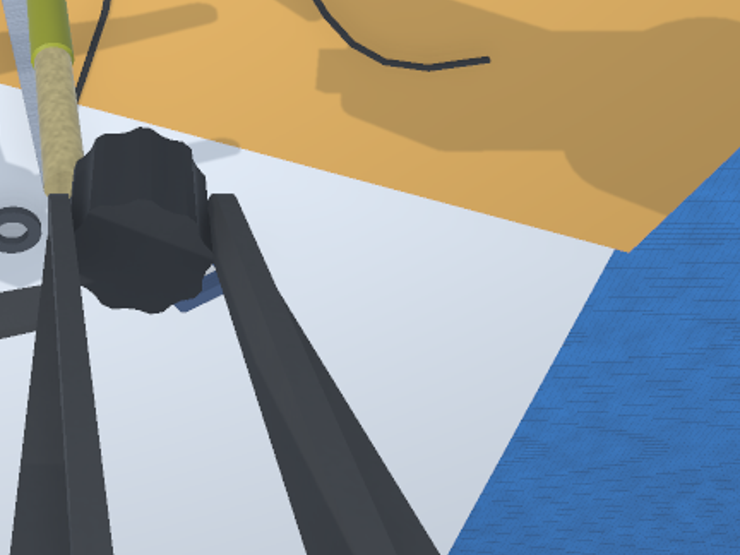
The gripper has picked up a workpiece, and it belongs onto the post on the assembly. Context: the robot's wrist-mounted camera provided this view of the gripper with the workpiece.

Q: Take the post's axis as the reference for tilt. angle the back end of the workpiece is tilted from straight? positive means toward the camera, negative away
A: +9°
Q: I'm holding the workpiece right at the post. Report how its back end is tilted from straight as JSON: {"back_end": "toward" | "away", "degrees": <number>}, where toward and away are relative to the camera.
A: {"back_end": "toward", "degrees": 9}
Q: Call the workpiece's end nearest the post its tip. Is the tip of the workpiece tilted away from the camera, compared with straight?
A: Yes
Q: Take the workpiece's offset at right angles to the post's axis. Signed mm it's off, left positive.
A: -12 mm
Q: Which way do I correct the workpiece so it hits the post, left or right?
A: left
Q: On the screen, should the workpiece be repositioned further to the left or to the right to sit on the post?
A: It should be repositioned further to the left.
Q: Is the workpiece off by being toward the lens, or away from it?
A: Toward the lens, 2 mm.
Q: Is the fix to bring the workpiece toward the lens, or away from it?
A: Away from the lens, 2 mm.
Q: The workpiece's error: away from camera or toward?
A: Toward the camera.
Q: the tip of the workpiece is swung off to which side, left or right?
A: right
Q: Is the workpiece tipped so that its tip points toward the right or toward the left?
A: Its tip points toward the right.
